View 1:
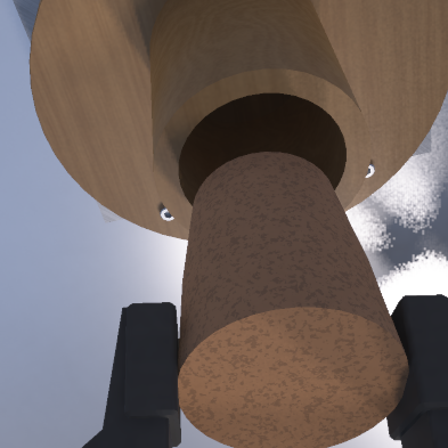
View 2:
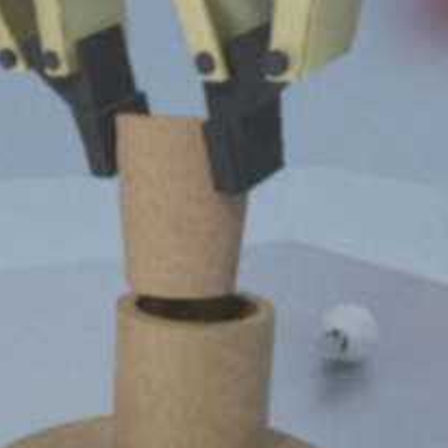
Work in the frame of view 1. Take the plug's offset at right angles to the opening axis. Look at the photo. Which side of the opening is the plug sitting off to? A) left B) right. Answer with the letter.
A
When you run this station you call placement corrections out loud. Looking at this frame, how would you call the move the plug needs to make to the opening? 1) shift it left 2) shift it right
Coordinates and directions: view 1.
2
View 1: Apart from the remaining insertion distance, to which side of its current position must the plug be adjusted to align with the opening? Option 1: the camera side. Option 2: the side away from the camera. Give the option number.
1
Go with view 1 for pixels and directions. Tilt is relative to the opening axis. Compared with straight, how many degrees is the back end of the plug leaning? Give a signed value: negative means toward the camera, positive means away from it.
-2°
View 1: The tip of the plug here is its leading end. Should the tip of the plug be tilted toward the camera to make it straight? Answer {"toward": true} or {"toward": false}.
{"toward": true}
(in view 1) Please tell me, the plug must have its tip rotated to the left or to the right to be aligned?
To the left.
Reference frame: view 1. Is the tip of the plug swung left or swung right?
It's swung right.
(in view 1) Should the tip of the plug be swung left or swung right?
It should be swung left.
